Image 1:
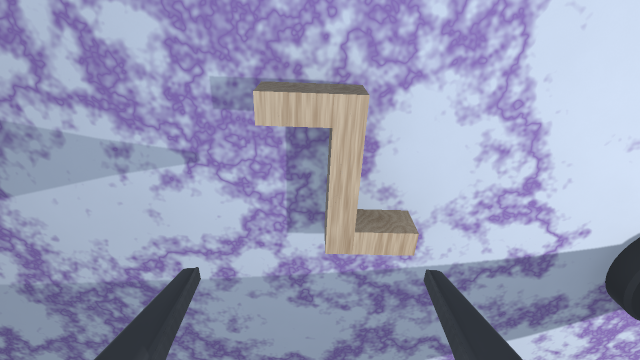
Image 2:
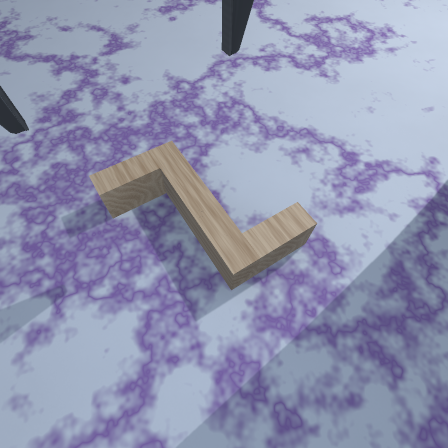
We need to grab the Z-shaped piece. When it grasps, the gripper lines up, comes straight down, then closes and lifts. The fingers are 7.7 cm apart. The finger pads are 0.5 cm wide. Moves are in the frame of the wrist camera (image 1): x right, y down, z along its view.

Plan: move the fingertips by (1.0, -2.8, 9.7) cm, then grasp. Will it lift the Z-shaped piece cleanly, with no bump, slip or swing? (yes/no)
yes

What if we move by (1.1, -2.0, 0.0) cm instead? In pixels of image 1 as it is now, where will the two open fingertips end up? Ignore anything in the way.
(232, 214) and (456, 217)

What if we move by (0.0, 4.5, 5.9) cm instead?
(242, 325) and (387, 326)

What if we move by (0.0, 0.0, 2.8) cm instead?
(224, 253) and (403, 255)

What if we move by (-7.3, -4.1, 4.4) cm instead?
(81, 160) and (242, 162)

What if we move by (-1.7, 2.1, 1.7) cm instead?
(173, 314) and (368, 315)

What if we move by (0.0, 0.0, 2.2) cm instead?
(220, 256) and (406, 258)

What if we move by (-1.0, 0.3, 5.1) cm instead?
(220, 248) and (372, 250)
